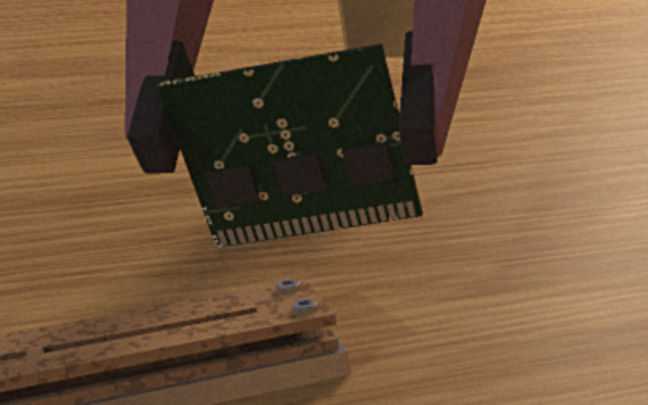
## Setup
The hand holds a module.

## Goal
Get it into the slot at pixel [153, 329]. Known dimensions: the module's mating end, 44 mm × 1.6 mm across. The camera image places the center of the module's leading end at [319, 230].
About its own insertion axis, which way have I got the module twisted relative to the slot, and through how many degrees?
Clockwise, through 26 degrees.
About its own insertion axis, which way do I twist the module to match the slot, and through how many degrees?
Counterclockwise, through 26 degrees.
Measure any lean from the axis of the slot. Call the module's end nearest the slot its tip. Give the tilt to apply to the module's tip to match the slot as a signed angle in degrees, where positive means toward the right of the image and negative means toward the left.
-11°
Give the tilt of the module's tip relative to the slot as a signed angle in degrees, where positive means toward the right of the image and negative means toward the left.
+11°
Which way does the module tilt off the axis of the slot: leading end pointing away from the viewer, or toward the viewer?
Away
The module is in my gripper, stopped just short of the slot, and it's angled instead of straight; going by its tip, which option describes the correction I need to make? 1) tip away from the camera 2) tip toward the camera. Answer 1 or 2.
2
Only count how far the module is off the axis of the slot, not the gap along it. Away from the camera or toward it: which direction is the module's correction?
Away from the camera.
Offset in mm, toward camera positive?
15 mm
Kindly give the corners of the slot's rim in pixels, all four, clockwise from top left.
[42, 347], [255, 307], [258, 312], [43, 353]
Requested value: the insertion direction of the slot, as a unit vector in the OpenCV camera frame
[0.05, 0.94, 0.33]
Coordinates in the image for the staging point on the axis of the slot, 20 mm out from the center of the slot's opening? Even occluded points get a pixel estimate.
[140, 242]
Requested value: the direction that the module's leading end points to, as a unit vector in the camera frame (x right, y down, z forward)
[0.19, 0.83, 0.53]
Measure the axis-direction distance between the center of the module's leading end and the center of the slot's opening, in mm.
23 mm
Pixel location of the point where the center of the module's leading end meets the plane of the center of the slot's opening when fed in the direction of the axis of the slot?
[328, 332]
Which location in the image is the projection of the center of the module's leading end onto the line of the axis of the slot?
[138, 230]
